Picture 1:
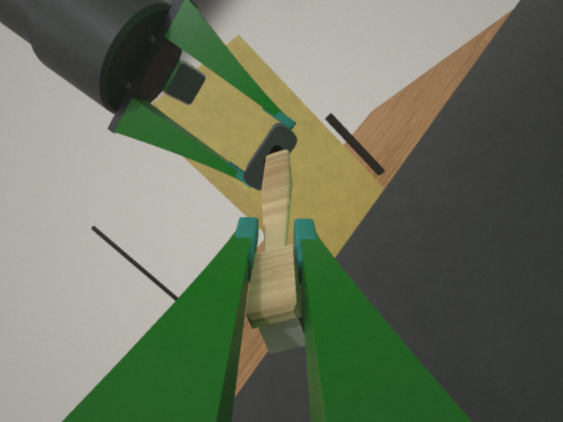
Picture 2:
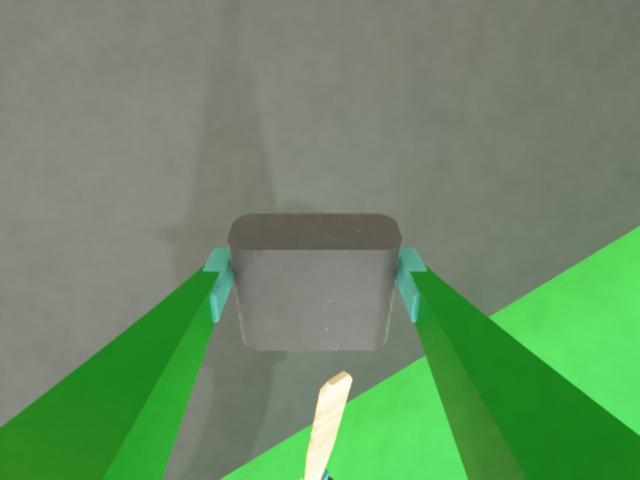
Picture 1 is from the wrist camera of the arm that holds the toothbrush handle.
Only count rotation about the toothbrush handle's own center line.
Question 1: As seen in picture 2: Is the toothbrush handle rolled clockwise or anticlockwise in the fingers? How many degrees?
19° clockwise
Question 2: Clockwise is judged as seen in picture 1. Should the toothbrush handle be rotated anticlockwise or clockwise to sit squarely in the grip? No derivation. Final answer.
clockwise
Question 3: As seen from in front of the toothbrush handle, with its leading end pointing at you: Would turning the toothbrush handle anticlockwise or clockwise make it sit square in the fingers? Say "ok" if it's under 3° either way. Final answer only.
anticlockwise
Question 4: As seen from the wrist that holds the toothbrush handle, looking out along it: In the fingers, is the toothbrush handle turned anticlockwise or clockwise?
anticlockwise
